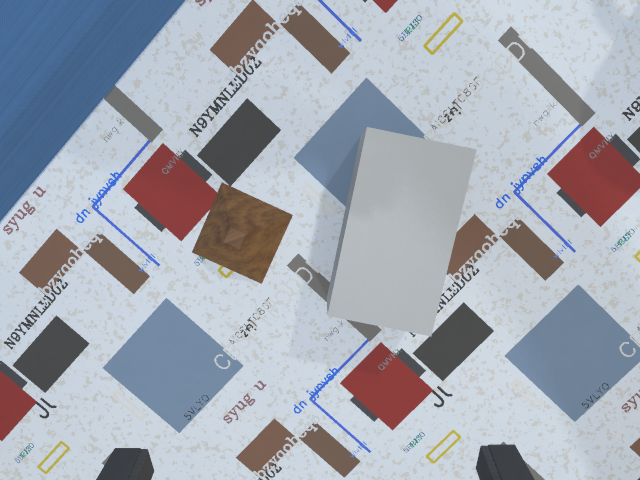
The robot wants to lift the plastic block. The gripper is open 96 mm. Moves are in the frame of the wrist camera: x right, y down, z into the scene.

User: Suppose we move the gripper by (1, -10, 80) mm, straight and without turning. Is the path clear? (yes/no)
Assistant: yes

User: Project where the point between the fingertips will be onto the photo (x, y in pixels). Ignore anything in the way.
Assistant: (317, 353)

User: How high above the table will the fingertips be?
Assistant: 71 mm

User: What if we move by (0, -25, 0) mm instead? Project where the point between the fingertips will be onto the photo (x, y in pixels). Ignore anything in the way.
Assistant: (313, 371)

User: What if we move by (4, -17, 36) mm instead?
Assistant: (325, 365)

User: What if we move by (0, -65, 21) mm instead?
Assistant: (314, 237)

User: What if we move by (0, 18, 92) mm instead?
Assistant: (316, 403)

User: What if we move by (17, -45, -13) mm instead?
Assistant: (378, 313)

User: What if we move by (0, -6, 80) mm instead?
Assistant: (316, 361)
